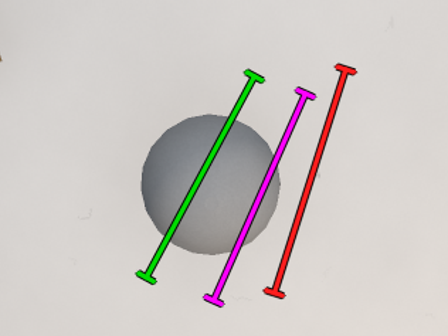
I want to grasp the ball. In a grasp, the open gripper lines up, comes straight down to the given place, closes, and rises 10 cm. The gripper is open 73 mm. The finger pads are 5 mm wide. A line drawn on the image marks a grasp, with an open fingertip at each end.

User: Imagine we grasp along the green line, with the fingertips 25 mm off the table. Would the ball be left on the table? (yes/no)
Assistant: no
